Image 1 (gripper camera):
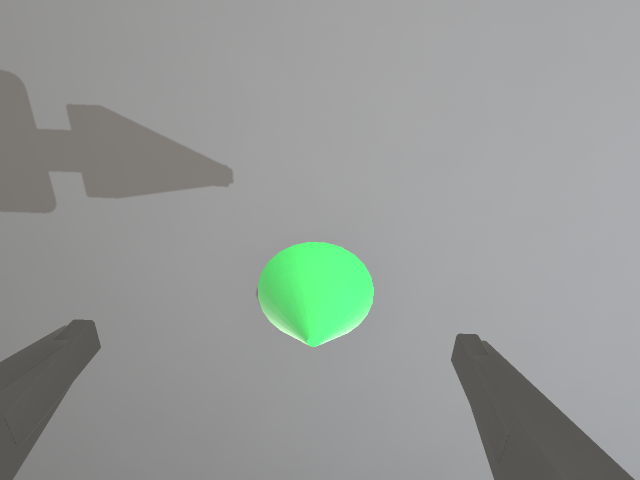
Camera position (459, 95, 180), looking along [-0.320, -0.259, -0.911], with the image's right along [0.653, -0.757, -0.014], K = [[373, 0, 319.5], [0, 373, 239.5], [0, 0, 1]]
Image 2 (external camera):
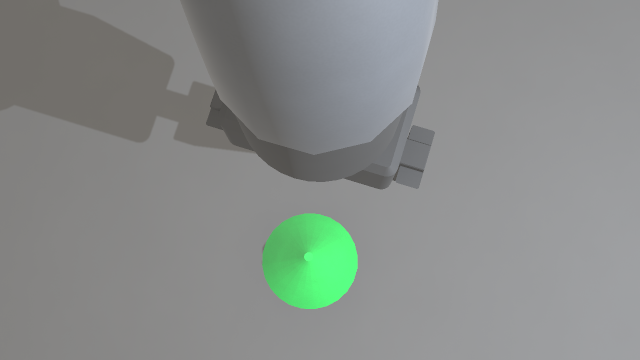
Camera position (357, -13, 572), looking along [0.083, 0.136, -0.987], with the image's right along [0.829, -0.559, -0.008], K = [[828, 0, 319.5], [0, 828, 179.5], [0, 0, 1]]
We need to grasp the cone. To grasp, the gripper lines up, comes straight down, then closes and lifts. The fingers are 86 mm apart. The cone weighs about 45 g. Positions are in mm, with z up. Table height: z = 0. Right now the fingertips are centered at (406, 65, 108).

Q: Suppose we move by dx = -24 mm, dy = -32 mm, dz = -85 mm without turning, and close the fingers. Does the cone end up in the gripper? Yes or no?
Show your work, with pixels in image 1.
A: Open fingertips: (230, 288) and (405, 294)
Their height above the table: 23 mm
Way in: clear.
The fingers overlap it by 2 mm from their tips.
They only catch its edge, so the first finger pushes it aside.
Answer: No

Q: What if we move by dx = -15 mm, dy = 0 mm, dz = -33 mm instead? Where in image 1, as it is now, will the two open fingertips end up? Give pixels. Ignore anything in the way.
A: (133, 296) and (389, 306)

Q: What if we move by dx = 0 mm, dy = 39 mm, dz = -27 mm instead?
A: (25, 197) and (330, 208)

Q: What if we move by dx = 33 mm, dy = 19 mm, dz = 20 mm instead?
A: (12, 219) and (575, 240)

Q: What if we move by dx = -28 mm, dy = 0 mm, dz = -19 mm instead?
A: (91, 348) and (364, 359)

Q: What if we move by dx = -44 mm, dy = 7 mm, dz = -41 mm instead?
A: (87, 323) and (315, 332)

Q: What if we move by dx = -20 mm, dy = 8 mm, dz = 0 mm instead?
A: (33, 365) and (370, 378)

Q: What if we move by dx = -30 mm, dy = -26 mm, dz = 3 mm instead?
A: (127, 455) and (436, 466)
